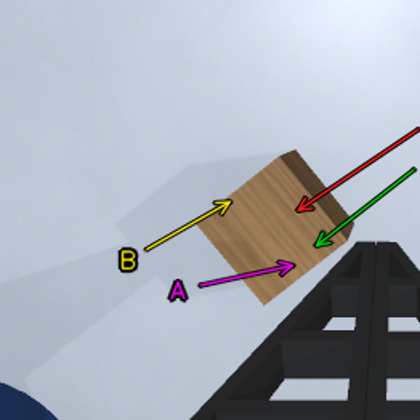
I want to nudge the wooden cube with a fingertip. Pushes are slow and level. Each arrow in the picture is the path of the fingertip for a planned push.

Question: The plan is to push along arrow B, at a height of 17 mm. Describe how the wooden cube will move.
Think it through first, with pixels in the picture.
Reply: The push goes from (146, 249) to (229, 202).
In the picture, it goes mostly right.
The center of mass is at (280, 222).
The push's line passes above the center of mass.
Pushing right, above the center of mass, turns it clockwise.
Answer: It slides, and turns clockwise by about 20° (seen from above).
